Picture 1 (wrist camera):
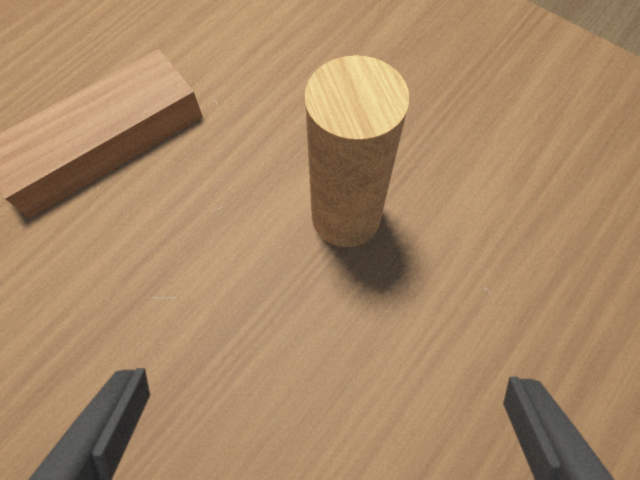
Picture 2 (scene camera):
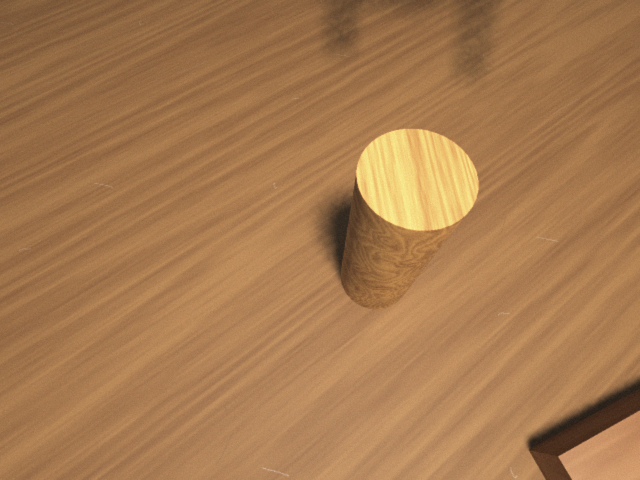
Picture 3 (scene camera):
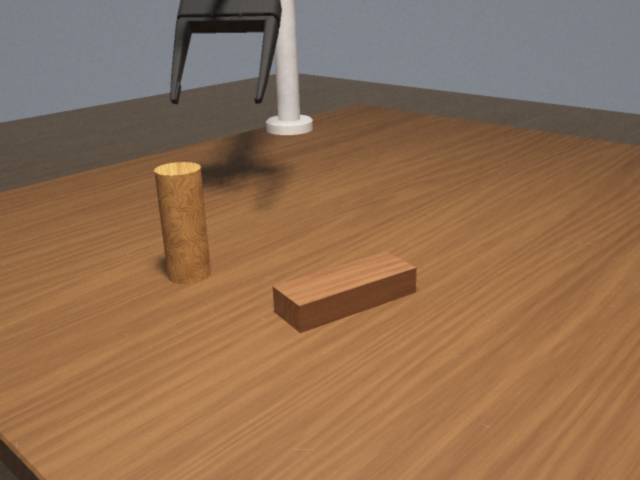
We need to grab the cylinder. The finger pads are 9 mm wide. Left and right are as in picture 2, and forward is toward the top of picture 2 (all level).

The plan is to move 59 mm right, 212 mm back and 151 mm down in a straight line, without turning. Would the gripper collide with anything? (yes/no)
yes
